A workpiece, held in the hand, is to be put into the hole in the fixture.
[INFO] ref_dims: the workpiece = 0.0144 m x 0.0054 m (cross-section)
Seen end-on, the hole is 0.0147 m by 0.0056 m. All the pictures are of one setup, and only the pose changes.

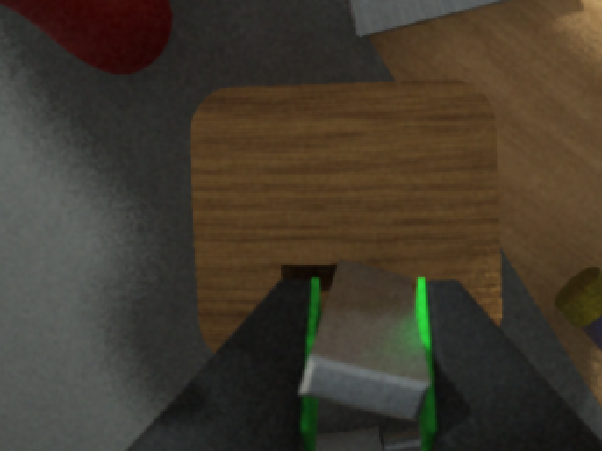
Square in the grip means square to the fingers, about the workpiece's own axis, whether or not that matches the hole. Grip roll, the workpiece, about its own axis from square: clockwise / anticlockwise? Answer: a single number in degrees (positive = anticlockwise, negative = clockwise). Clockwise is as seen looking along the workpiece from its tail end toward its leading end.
-15

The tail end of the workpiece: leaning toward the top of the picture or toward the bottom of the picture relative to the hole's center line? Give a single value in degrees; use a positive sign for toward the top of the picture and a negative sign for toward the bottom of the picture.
-2

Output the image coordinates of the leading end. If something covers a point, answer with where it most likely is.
[371, 279]

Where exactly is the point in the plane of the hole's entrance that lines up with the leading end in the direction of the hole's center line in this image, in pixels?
[371, 277]

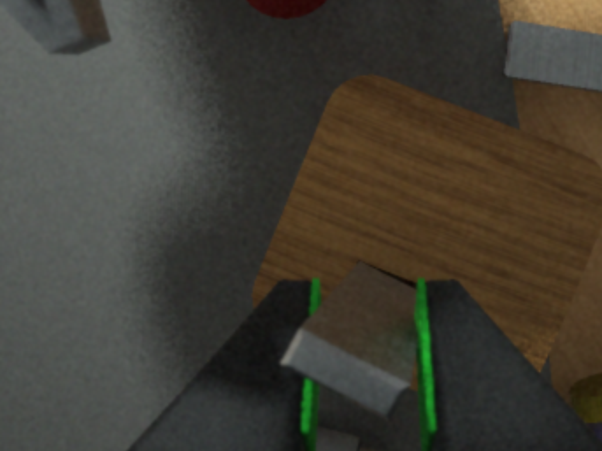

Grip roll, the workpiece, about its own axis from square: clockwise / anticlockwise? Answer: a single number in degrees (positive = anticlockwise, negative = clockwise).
-27

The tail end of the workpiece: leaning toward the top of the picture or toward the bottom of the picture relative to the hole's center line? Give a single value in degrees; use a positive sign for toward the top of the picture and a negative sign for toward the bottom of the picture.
+1

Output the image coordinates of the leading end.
[386, 288]

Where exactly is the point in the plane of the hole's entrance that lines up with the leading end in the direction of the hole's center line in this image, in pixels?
[386, 285]

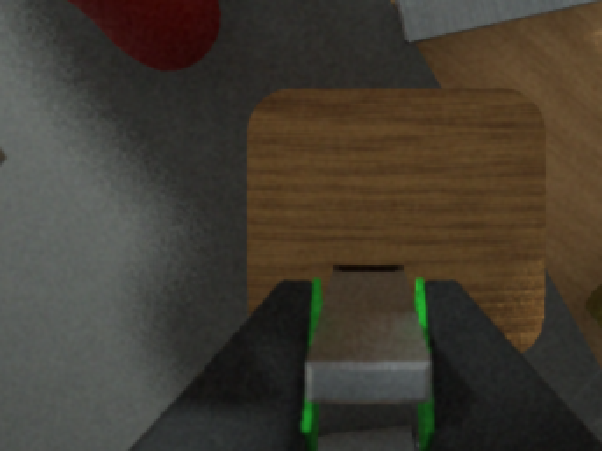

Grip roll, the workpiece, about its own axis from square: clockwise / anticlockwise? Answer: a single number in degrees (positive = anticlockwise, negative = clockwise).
0

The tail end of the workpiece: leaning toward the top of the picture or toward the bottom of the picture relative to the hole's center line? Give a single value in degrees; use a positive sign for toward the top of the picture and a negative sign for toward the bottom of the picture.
0

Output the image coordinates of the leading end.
[368, 283]

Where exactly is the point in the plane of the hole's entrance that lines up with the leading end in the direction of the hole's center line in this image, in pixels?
[368, 278]

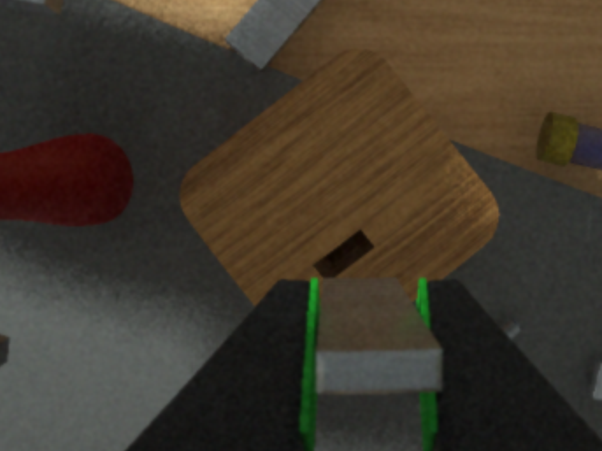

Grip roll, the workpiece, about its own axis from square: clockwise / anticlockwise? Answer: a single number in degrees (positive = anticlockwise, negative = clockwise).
0

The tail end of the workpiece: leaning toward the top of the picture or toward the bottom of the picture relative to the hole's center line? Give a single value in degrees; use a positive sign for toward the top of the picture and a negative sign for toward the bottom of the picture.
+2

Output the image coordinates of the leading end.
[359, 290]

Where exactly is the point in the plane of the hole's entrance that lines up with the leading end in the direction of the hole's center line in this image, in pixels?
[361, 265]

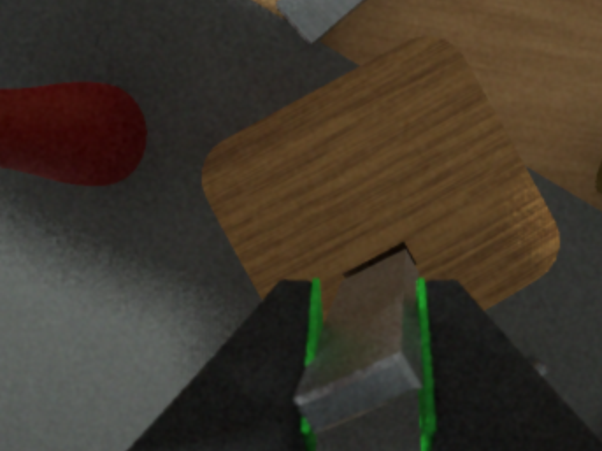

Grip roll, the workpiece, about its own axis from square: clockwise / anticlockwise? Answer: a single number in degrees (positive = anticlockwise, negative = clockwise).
+29

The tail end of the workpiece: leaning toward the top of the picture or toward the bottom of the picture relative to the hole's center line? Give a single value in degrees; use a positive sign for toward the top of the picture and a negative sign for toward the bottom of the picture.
-3

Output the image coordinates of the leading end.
[379, 275]

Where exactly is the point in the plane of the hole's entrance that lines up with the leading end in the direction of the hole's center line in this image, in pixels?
[379, 268]

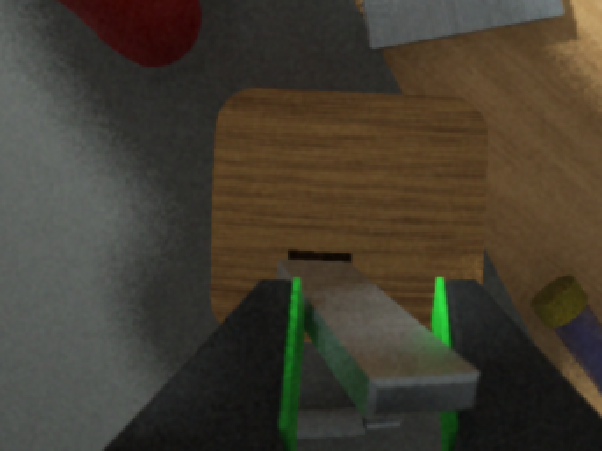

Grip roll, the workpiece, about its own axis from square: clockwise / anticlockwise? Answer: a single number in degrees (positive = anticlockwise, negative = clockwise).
-7

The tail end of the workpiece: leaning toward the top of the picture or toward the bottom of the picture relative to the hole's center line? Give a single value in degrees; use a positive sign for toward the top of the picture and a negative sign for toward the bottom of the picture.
-5

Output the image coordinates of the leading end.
[311, 272]

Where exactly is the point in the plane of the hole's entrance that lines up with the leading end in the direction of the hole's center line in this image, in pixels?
[319, 255]

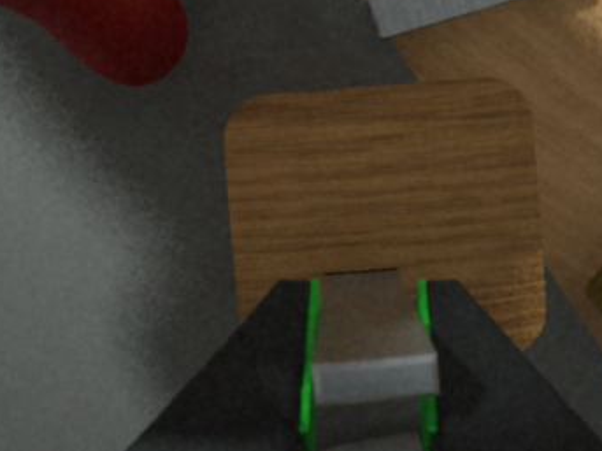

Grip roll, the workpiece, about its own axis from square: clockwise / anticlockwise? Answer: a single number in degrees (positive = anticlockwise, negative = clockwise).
+5

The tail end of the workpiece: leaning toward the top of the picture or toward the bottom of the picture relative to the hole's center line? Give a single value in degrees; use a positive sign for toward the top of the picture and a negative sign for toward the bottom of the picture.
0

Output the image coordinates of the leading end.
[362, 285]

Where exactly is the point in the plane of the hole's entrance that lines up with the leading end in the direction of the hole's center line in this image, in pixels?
[362, 284]

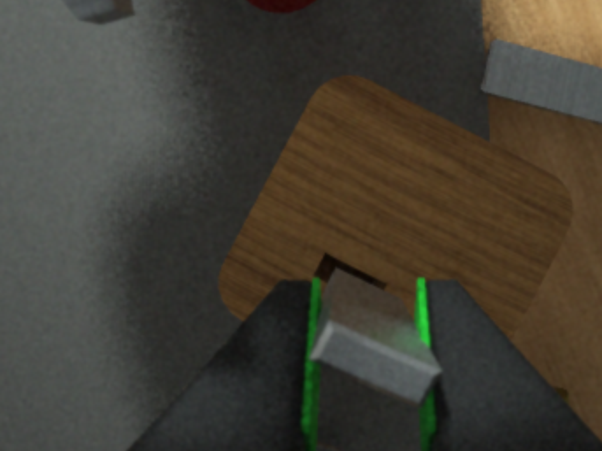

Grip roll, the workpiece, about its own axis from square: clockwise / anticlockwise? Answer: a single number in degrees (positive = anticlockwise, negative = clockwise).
-26

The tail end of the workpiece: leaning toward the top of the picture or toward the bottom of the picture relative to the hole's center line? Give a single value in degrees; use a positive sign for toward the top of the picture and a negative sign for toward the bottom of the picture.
+3

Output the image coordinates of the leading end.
[362, 294]

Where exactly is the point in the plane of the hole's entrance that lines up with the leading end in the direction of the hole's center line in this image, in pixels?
[362, 286]
